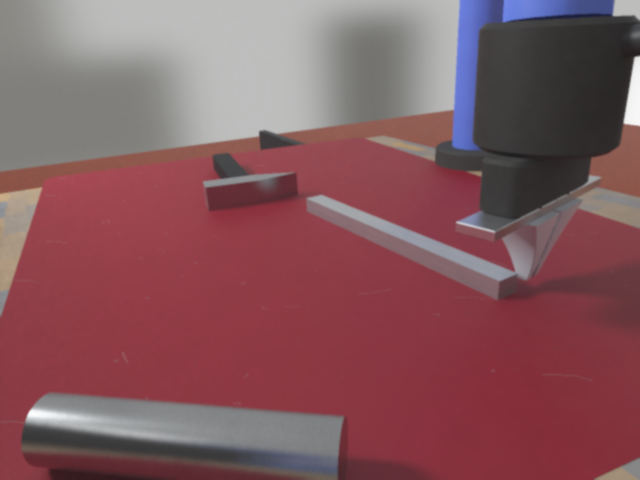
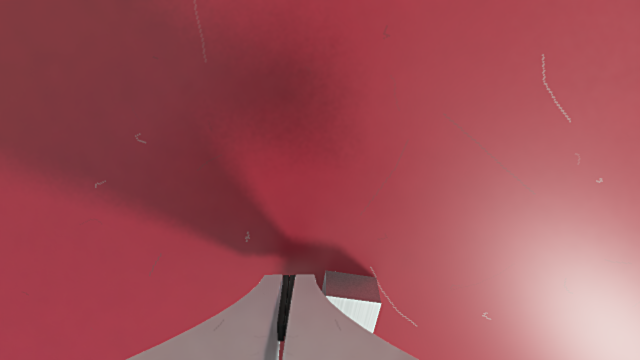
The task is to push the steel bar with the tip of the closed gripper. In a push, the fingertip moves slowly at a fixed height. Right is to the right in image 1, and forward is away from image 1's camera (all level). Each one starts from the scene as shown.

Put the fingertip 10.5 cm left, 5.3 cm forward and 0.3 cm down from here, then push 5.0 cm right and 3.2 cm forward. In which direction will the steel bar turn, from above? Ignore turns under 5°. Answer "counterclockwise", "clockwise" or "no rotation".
counterclockwise

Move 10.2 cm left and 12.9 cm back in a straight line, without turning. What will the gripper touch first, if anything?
The steel bar

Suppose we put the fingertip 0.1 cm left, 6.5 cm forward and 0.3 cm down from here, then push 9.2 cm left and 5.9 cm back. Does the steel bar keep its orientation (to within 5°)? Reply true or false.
false

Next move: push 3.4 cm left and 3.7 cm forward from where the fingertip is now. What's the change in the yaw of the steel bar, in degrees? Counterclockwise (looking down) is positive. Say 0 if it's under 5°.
0

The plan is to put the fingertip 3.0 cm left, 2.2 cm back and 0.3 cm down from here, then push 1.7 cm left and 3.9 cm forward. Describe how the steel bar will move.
It slides along with almost no turn.
